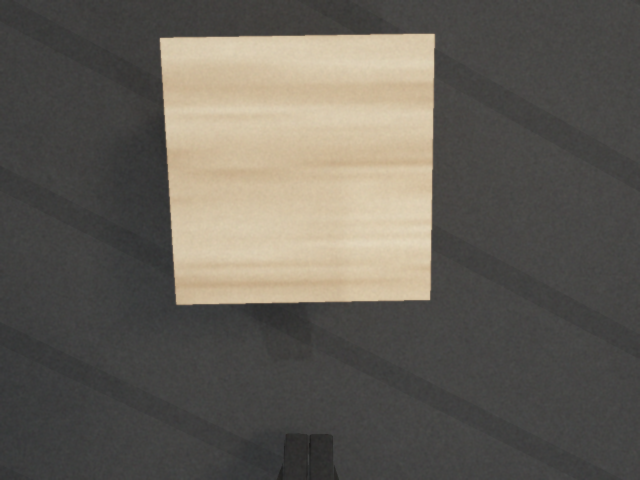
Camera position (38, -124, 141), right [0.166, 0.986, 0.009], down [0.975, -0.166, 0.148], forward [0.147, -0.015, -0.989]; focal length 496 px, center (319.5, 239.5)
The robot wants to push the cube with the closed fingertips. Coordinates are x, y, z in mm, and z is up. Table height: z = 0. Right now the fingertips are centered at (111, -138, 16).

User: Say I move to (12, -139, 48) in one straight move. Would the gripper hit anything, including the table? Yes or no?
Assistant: Yes
